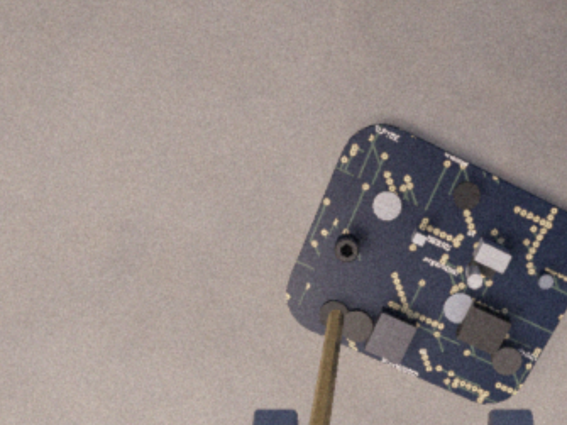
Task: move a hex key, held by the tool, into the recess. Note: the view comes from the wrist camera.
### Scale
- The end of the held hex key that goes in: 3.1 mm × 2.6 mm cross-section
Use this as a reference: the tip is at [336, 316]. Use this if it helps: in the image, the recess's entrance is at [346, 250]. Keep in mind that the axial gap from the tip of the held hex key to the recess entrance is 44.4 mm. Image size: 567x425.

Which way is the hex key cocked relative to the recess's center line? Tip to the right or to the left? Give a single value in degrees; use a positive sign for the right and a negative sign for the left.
0
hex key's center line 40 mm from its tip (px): [322, 406]
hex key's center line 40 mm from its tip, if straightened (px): [322, 406]
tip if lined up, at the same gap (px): [336, 316]
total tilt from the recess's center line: 0 deg
